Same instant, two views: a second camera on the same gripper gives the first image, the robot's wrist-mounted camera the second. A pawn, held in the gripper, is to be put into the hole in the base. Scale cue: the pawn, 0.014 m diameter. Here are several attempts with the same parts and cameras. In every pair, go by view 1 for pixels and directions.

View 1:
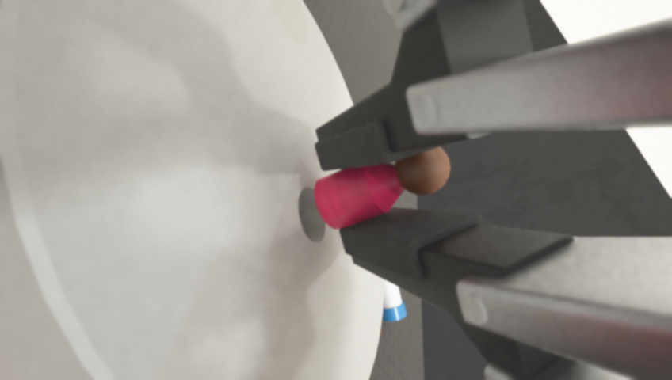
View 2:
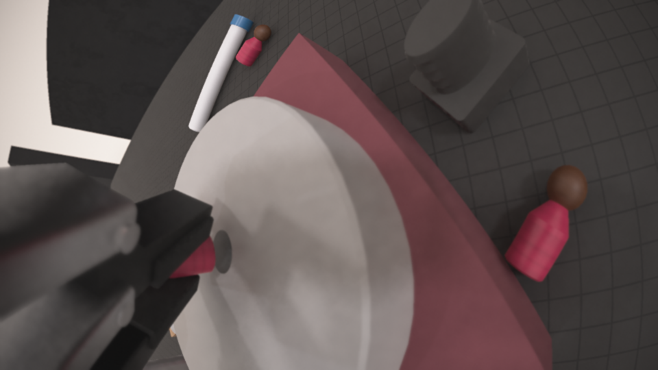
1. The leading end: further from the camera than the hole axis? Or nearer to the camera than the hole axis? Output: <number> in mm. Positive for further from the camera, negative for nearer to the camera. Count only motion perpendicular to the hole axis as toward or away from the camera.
2.2
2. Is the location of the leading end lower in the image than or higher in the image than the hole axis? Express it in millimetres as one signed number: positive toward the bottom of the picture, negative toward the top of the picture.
-1.8
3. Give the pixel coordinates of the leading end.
(327, 204)
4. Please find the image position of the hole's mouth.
(312, 214)

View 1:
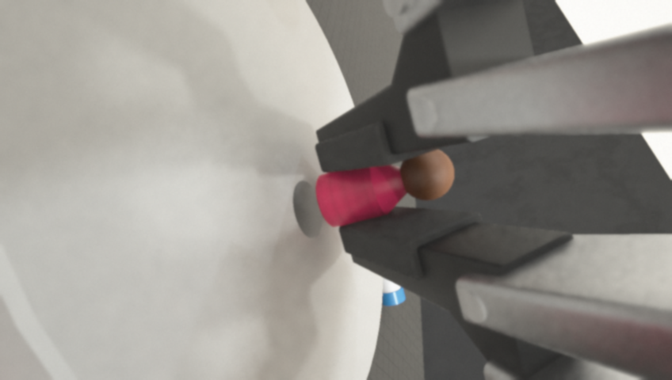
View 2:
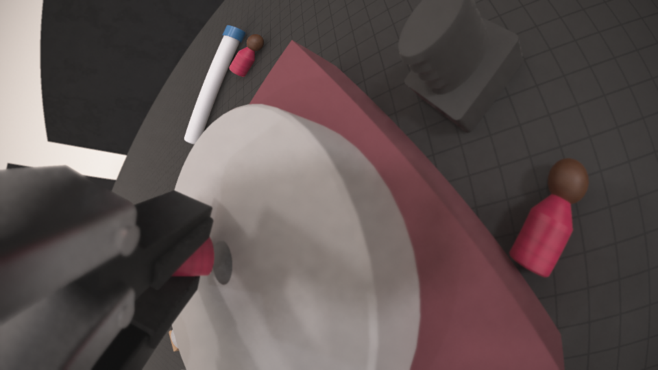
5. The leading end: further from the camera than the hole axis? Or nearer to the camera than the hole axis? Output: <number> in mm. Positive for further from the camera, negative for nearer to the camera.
4.8
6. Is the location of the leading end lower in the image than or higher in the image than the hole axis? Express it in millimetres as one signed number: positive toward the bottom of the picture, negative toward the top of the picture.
-1.0
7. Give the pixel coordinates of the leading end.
(326, 201)
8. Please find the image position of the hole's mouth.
(308, 209)

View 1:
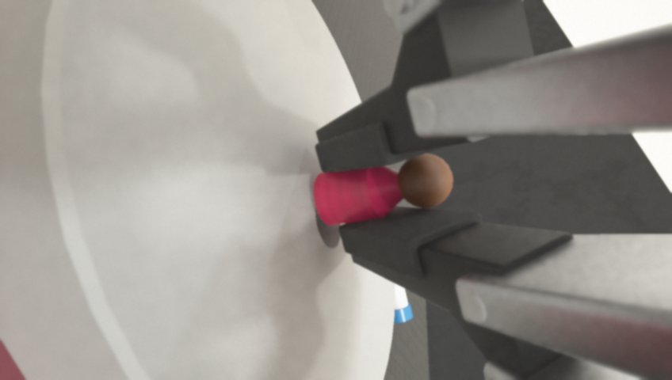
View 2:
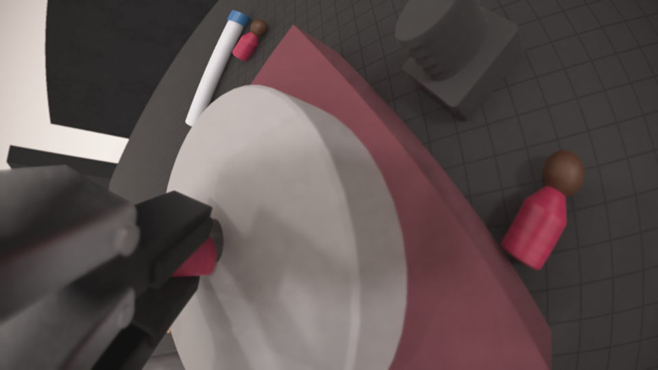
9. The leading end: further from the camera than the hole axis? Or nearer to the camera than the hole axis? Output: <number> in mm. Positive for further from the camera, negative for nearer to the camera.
-0.6
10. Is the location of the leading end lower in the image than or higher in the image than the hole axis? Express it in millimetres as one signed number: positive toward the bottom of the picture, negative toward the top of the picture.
-5.7
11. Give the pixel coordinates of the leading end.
(325, 198)
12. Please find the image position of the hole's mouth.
(328, 220)

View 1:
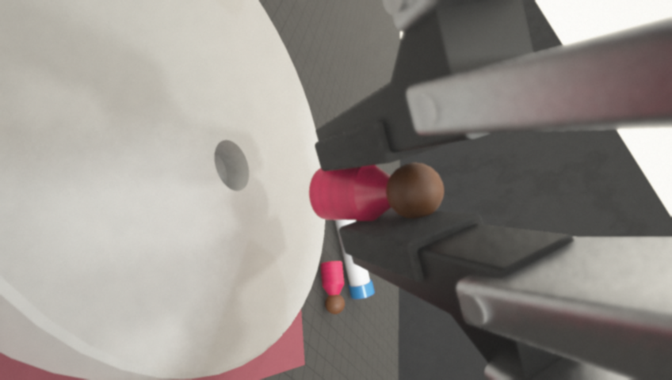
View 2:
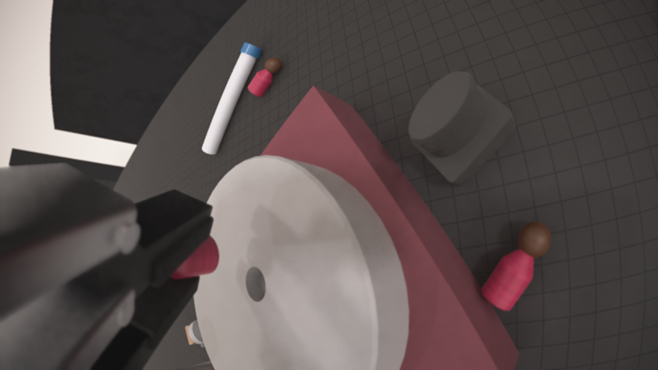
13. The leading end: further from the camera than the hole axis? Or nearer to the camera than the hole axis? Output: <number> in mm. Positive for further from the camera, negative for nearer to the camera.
3.2
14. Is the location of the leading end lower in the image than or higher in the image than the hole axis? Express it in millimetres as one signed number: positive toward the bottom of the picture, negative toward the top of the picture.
13.7
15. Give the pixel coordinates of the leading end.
(325, 193)
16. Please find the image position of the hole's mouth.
(232, 165)

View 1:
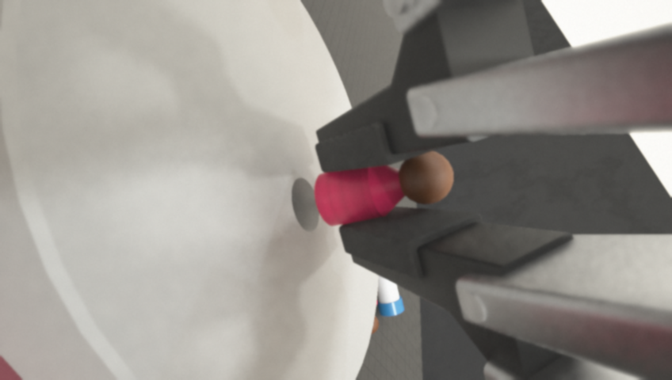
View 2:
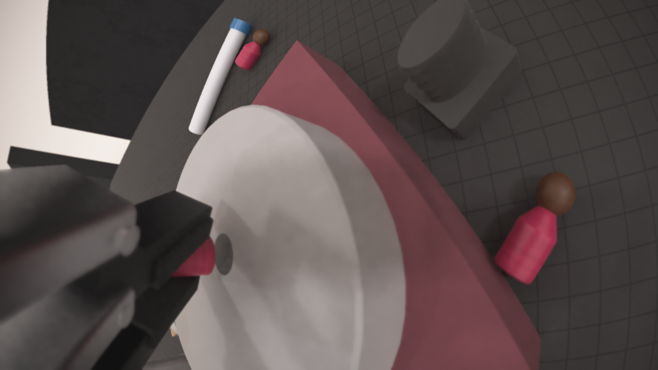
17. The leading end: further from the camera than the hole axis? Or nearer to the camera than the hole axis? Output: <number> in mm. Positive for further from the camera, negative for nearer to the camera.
0.0
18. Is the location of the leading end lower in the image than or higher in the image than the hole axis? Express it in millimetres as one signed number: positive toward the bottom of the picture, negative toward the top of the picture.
0.0
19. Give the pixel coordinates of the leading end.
(326, 200)
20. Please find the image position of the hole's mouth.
(306, 204)
